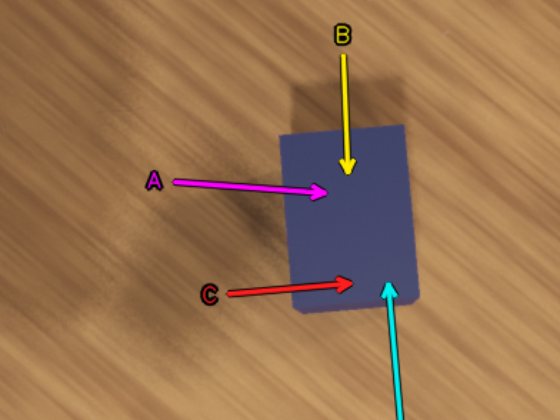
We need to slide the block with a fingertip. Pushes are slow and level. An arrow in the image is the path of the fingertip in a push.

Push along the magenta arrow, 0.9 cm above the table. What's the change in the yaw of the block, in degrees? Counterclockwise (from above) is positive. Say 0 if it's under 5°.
-34
